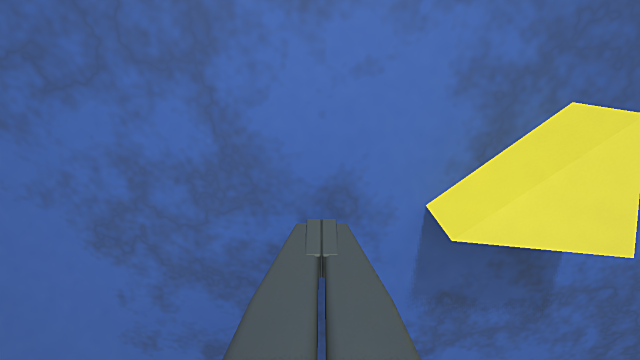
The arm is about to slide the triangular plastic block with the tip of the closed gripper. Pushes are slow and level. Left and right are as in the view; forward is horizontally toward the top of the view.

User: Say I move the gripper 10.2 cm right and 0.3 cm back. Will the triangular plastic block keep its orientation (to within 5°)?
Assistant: Yes.

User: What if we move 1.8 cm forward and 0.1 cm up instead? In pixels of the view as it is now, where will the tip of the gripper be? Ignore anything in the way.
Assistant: [321, 186]
